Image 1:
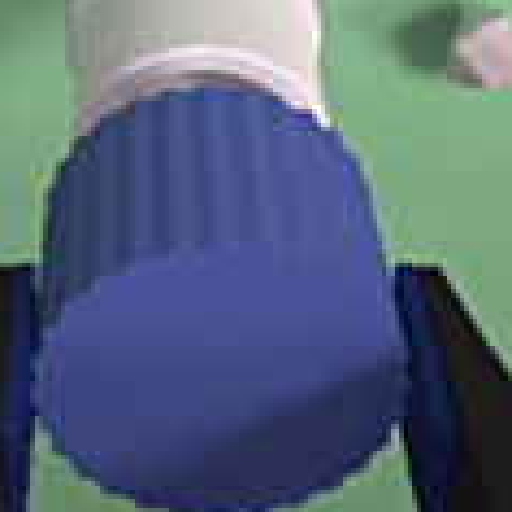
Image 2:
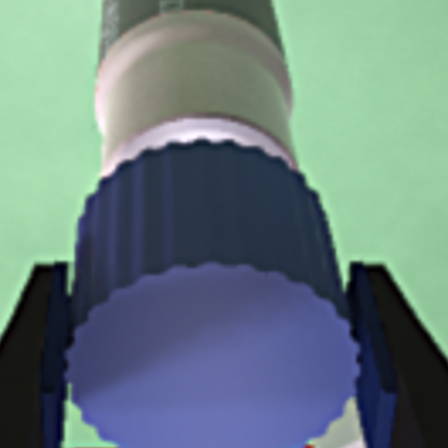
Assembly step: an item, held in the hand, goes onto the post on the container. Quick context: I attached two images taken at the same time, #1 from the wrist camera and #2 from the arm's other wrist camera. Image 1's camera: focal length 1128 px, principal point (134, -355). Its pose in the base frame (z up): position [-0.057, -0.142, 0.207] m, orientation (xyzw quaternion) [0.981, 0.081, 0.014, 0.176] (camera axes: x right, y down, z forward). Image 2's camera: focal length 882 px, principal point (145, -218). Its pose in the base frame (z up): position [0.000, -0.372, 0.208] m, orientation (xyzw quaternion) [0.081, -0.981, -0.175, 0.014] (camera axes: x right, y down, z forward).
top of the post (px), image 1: (200, 157)
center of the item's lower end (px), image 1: (207, 216)
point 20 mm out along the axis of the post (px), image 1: (210, 289)
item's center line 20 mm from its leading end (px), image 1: (218, 366)
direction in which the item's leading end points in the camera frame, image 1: [0.00, -0.35, 0.94]
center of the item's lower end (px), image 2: (202, 238)
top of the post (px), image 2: (201, 196)
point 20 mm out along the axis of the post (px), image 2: (208, 300)
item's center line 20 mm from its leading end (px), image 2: (210, 355)
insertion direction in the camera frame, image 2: [0.00, -0.35, 0.94]
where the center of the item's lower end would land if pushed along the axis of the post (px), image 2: (199, 194)
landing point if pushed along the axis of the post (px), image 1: (203, 160)

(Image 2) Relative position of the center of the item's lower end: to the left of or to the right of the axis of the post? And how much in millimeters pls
left, 0.3 mm
